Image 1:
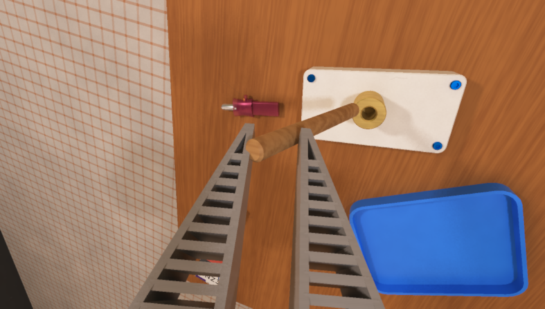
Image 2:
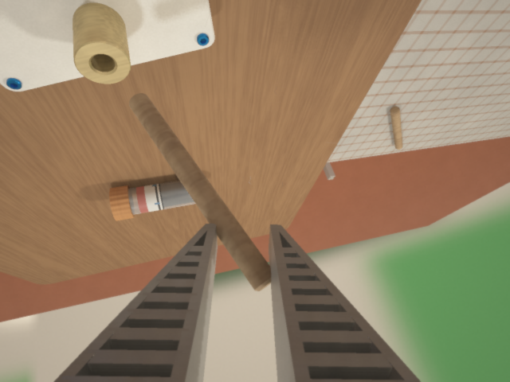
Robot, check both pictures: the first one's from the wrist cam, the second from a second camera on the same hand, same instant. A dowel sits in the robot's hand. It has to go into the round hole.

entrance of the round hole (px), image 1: [368, 114]
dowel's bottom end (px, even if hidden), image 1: [353, 109]
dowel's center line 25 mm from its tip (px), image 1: [331, 118]
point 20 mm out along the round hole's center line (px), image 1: [369, 124]
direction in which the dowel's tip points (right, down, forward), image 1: [0.62, -0.29, 0.73]
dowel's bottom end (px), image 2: [137, 100]
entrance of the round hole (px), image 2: [103, 64]
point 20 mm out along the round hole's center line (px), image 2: [107, 107]
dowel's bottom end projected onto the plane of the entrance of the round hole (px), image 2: [133, 70]
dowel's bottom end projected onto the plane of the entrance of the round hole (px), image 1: [354, 103]

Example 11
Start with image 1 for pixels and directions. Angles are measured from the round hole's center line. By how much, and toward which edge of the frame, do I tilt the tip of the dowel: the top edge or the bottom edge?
2.8° toward the top edge

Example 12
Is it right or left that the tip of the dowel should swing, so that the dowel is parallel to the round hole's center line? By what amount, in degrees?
20.2° left

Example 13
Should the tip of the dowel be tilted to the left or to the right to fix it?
The tip should be tilted to the left.

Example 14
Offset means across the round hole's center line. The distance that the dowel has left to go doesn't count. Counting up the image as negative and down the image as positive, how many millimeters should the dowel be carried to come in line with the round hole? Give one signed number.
+5.5 mm

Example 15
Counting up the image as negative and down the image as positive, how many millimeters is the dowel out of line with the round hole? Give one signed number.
-5.5 mm

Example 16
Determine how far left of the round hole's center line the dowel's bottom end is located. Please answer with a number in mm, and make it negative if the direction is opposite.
8.8
